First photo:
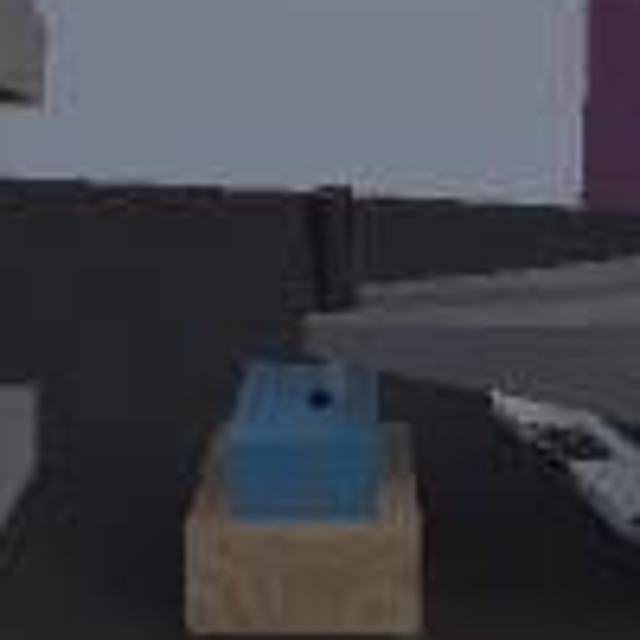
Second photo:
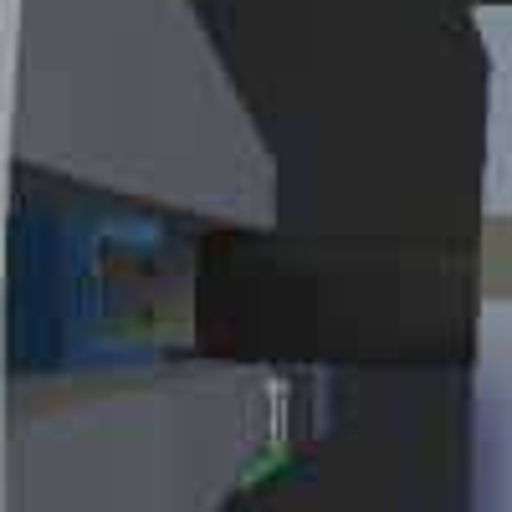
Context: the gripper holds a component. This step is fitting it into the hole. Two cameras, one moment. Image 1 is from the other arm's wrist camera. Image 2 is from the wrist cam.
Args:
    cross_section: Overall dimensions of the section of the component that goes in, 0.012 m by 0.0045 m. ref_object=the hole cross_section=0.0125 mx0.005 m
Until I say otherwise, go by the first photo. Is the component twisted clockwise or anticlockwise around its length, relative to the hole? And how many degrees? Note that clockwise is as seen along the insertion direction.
Can't tell exactly from this view: probably between 16° clockwise and 12° anticlockwise. A closer look or another angle would help.
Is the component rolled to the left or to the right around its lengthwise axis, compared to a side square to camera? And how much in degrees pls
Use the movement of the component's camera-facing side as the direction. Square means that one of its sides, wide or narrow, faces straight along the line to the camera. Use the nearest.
Can't tell exactly from this view: probably between 29° left and 26° right. I'd look again from closer, or from another side.
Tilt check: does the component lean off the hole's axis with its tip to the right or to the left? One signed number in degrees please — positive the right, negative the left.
5
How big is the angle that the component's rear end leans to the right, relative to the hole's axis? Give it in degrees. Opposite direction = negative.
-5
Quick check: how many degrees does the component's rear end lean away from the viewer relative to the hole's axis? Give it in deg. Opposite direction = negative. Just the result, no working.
0
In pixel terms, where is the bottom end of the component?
[344, 388]
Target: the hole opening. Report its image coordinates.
[320, 399]
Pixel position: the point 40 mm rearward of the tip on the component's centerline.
[330, 209]
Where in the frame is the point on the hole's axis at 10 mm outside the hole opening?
[320, 356]
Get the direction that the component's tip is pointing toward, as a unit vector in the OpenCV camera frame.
[0.07, 0.97, 0.24]
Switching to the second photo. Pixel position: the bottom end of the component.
[109, 293]
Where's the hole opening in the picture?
[107, 288]
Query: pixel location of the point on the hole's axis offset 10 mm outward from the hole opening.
[182, 290]
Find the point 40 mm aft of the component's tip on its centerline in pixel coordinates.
[443, 300]
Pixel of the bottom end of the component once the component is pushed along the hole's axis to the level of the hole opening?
[89, 293]
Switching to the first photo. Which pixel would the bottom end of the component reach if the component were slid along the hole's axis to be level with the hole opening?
[344, 400]
